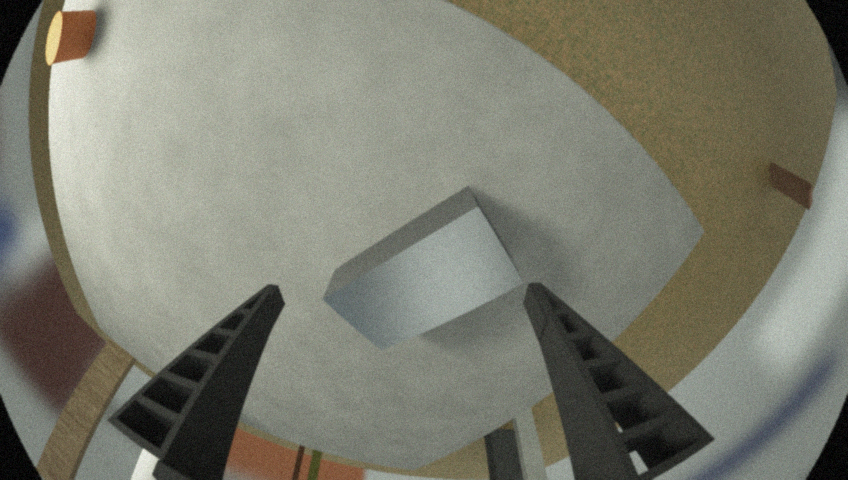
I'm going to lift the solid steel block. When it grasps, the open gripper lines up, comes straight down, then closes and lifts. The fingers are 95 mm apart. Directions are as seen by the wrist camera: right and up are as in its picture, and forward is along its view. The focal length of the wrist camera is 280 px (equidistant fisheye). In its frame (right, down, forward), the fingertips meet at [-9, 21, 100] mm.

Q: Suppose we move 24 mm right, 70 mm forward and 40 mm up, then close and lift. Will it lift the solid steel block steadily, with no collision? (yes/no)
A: no

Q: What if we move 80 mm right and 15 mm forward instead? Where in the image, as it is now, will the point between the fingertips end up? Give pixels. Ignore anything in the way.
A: [577, 285]

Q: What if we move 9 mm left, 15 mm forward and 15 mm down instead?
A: [380, 323]

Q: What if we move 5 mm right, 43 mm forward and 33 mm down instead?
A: [416, 341]

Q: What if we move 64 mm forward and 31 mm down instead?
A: [408, 325]

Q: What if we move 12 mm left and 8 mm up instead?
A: [366, 276]

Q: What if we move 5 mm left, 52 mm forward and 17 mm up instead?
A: [398, 248]

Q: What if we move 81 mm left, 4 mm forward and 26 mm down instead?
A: [232, 338]

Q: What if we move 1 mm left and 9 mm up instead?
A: [397, 272]
